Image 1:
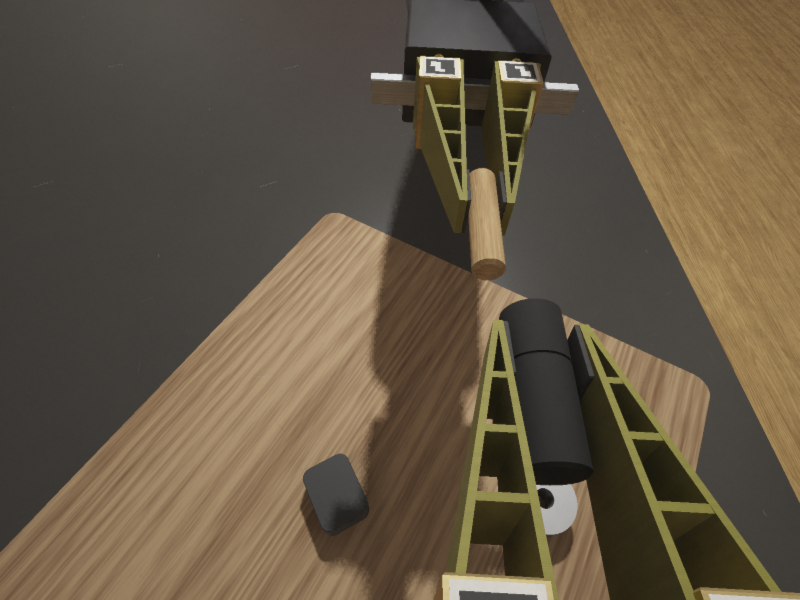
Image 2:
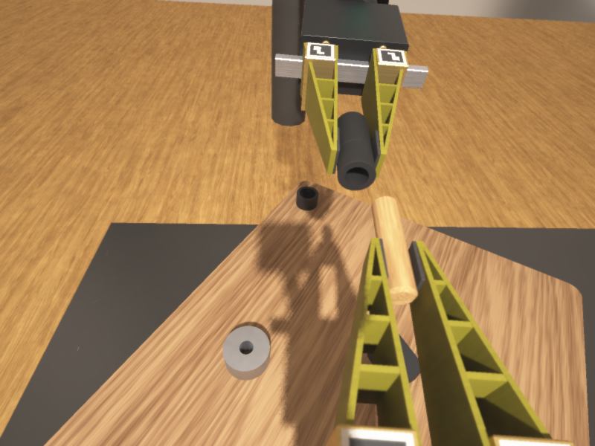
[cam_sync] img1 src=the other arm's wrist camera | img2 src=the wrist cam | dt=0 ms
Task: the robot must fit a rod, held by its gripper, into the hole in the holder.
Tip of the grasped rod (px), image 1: [488, 272]
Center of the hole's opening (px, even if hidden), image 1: [529, 315]
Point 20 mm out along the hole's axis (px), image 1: [522, 263]
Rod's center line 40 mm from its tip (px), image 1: [481, 189]
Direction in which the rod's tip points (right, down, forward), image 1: [-0.05, 0.81, -0.59]
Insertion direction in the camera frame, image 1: [-0.05, 0.81, -0.59]
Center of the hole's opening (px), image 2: [356, 176]
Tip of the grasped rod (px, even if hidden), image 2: [383, 203]
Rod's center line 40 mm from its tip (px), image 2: [398, 282]
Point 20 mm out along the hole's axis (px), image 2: [360, 206]
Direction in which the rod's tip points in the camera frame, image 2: [0.05, -0.72, 0.69]
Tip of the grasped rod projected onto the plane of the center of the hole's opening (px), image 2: [379, 179]
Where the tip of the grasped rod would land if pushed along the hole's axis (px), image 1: [492, 314]
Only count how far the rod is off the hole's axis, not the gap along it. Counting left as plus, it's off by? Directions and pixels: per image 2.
-10 mm
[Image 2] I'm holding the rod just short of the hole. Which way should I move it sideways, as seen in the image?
Left.
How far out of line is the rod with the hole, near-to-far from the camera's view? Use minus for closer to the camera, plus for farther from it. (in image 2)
+4 mm
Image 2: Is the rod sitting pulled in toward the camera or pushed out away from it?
Pushed out away from the camera, 4 mm.
